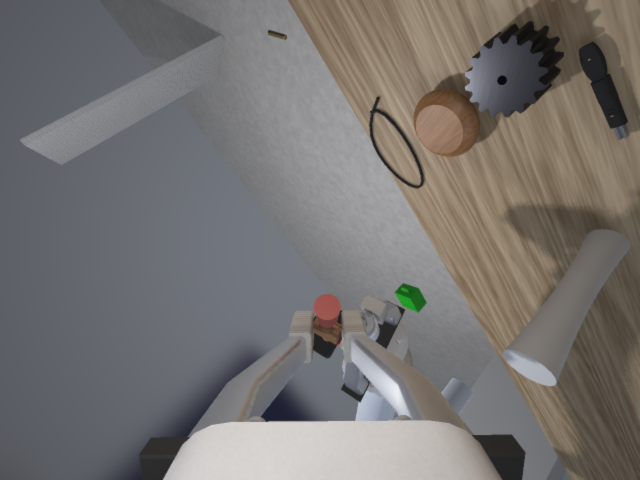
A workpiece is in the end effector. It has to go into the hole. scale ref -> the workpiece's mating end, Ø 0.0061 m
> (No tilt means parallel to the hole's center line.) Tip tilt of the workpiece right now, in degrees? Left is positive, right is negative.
+13°
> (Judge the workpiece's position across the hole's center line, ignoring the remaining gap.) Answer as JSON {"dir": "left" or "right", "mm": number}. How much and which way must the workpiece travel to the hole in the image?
{"dir": "right", "mm": 16.9}
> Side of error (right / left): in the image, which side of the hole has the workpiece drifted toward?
Left
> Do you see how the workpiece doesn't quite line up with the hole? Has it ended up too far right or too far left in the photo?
It's ended up too far left.
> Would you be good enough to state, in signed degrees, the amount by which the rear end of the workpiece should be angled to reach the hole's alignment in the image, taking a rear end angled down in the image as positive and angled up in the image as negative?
+2°
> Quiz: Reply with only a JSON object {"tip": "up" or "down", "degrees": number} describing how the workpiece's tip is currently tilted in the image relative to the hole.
{"tip": "down", "degrees": 2}
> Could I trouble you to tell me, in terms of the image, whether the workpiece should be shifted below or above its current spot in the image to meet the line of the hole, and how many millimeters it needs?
Above, 14.5 mm
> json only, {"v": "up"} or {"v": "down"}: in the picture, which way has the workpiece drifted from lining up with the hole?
{"v": "down"}
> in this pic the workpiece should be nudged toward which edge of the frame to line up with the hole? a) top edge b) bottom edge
a
